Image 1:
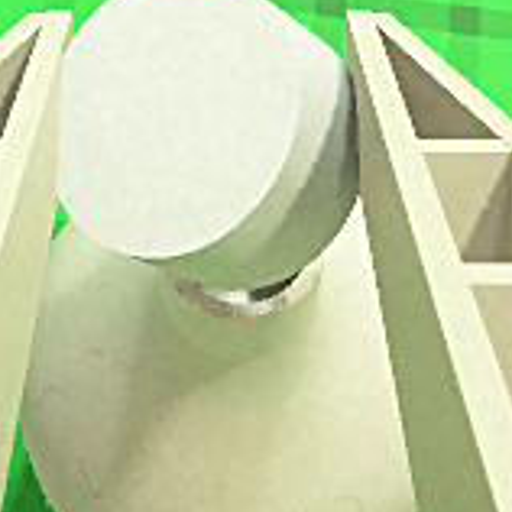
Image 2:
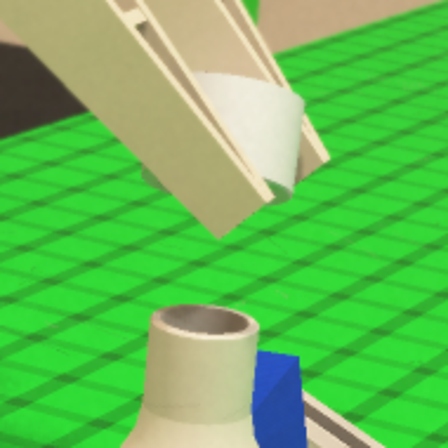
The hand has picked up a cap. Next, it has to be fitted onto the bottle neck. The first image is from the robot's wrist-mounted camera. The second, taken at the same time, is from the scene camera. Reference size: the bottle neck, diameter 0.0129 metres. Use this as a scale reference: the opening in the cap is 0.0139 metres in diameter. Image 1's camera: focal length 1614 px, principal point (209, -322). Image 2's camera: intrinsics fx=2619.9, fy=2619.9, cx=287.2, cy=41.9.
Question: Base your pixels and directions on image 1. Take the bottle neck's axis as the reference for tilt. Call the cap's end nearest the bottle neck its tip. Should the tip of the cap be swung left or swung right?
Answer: It should be swung left.
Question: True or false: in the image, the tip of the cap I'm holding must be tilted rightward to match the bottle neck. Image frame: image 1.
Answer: False
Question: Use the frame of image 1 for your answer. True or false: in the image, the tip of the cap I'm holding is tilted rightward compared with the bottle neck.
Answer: True
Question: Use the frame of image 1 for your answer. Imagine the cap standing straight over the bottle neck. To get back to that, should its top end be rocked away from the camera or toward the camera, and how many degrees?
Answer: Away from the camera, 7.7 degrees.
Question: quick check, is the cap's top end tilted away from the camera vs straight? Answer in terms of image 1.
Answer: no
